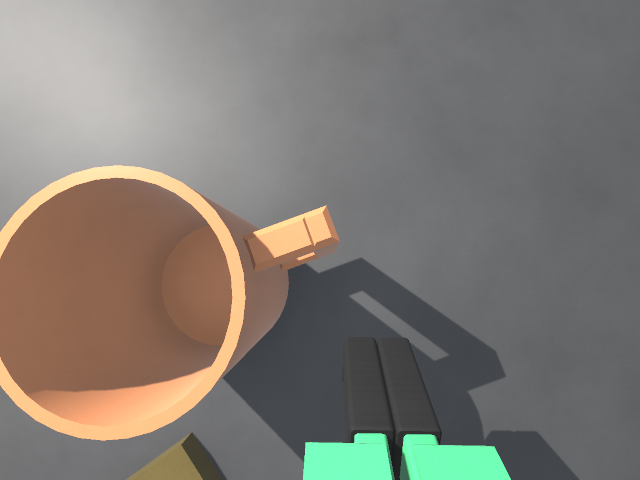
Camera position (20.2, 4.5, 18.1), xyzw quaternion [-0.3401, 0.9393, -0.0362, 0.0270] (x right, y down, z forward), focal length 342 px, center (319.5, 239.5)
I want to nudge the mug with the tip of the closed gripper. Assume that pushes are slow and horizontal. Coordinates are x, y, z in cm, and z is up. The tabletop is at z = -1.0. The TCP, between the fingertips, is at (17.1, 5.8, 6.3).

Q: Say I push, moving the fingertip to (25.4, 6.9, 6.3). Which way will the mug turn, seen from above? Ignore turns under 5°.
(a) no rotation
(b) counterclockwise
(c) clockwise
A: b

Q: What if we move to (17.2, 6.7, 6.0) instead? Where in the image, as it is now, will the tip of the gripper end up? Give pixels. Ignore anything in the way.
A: (354, 375)

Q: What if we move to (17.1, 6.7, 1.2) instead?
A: (348, 346)

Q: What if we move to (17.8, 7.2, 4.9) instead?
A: (331, 366)

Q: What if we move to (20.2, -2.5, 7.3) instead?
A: (465, 102)
